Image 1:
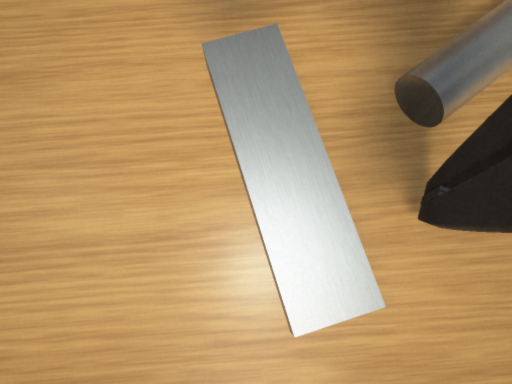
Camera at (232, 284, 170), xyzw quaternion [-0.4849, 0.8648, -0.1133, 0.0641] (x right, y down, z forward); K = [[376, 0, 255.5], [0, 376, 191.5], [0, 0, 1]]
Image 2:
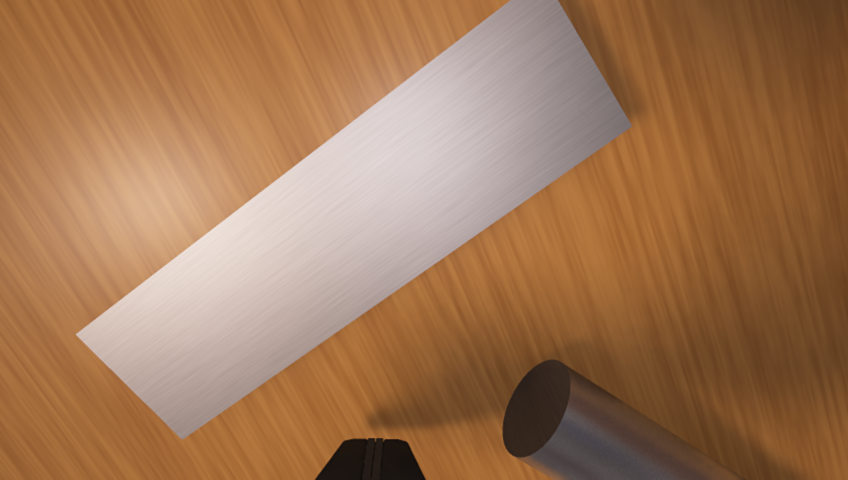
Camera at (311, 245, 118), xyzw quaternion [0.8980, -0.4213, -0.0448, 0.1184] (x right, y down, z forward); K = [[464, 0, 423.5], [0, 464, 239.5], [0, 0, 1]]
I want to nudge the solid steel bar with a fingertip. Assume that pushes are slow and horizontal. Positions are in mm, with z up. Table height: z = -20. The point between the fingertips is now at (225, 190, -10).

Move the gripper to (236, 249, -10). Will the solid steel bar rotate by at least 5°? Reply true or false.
true
